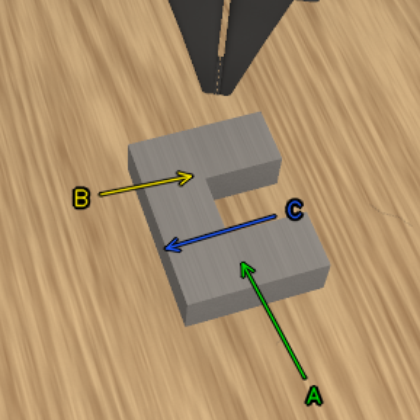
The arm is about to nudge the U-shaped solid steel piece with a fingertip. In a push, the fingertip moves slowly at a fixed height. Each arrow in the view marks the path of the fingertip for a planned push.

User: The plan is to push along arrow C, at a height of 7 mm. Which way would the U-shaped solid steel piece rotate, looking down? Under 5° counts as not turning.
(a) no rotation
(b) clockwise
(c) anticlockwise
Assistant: b

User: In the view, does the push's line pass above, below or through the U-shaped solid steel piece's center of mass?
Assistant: Below it

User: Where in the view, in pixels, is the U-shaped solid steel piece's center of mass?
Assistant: [217, 217]

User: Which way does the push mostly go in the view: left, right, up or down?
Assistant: left

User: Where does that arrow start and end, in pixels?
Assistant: From [274, 216] to [166, 248]
